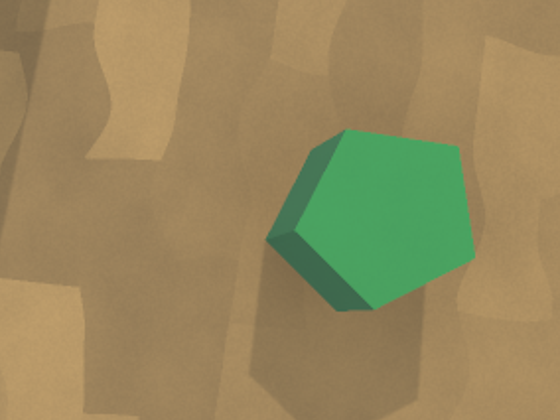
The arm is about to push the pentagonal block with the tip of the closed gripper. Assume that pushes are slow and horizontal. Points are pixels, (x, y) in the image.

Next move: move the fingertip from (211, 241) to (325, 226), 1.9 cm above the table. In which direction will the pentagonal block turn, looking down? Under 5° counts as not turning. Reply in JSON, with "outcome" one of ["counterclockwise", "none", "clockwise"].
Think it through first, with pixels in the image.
In the image, it goes mostly right.
The center of mass is at (368, 220). Projected to the push's height, it's at (379, 217).
The push's line passes through the center of mass.
Pushing right, through the center of mass, slides it with almost no turn.
Answer: {"outcome": "none"}
